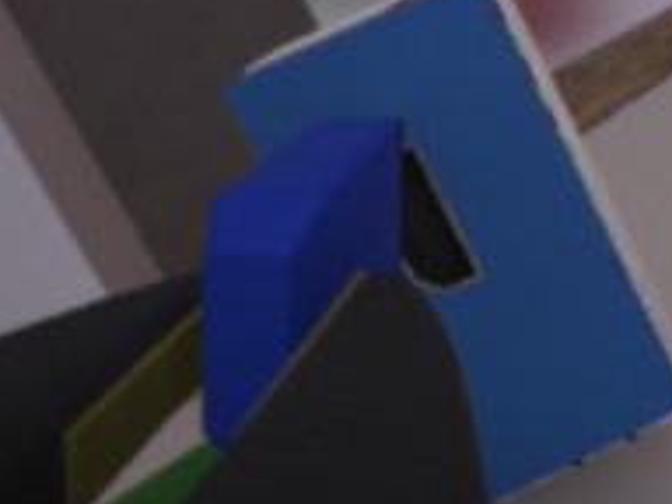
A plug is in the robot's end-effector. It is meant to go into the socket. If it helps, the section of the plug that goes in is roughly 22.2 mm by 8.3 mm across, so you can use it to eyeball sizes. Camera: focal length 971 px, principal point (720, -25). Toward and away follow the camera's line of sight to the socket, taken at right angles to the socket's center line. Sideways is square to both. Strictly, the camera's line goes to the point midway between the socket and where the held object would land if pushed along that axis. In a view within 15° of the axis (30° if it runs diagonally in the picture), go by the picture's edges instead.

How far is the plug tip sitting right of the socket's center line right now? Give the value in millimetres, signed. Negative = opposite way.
-7.9
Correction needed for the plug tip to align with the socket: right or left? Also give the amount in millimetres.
Right, 7.9 mm
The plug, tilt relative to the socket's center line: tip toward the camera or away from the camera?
Away
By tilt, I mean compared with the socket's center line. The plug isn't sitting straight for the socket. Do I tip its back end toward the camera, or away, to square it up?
Away
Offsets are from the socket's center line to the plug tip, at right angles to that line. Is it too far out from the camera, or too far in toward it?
Too far in toward the camera, 4.4 mm.
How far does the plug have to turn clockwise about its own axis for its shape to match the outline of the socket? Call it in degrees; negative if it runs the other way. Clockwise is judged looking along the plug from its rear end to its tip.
-26
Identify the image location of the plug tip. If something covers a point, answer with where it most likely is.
(373, 194)
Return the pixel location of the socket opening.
(419, 223)
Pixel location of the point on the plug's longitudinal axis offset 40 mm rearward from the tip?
(276, 310)
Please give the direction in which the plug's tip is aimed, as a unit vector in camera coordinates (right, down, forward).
[-0.11, -0.07, 0.99]
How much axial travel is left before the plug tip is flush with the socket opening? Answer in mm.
7.8 mm
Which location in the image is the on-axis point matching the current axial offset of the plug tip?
(410, 243)
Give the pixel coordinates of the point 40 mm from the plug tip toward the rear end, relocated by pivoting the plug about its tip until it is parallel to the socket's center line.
(289, 327)
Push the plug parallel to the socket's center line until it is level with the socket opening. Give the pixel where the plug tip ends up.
(384, 177)
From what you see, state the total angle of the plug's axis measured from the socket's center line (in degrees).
3°
